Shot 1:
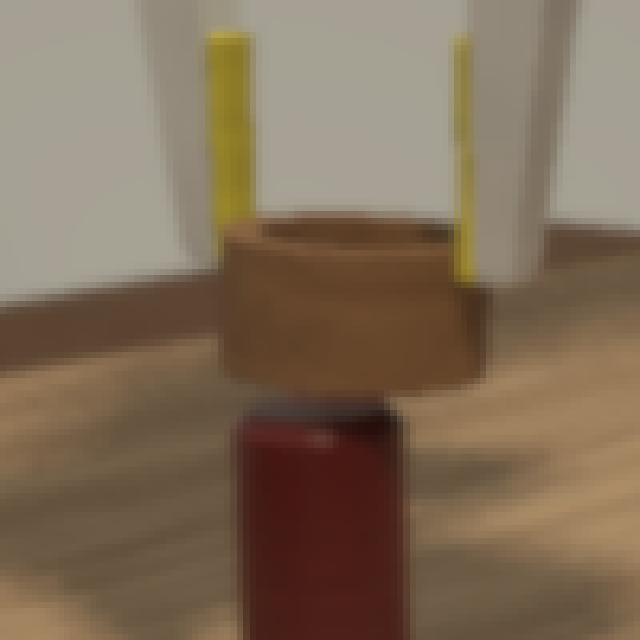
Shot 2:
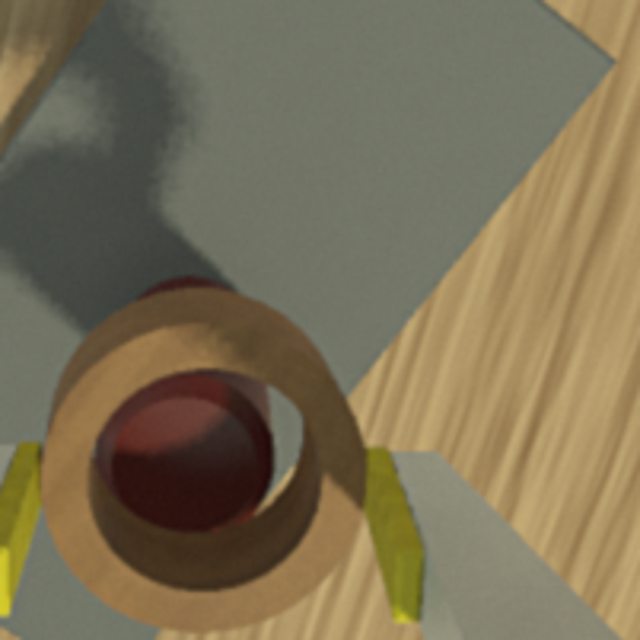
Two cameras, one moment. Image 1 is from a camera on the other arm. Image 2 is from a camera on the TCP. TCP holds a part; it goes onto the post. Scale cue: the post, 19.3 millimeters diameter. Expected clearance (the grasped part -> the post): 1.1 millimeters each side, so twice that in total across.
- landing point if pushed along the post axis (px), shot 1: (352, 397)
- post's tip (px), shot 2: (184, 467)
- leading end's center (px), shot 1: (351, 367)
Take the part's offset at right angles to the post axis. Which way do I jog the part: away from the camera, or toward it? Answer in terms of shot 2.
away
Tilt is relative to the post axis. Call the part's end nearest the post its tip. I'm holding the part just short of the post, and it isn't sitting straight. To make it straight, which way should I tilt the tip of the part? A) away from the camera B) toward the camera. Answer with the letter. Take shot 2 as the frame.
B
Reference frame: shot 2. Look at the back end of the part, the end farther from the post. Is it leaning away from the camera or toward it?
Toward it
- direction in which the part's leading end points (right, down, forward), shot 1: [-0.02, 0.96, 0.28]
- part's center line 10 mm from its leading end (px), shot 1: (355, 277)
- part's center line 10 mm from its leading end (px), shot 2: (202, 465)
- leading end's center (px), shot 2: (196, 433)
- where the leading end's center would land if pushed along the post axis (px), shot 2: (197, 422)
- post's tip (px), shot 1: (317, 405)
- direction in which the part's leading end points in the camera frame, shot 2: [-0.07, -0.29, 0.96]
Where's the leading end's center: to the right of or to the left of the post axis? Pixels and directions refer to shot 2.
right
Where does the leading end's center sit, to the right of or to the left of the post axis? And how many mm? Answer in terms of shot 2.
1.1 mm right
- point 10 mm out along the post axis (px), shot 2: (182, 504)
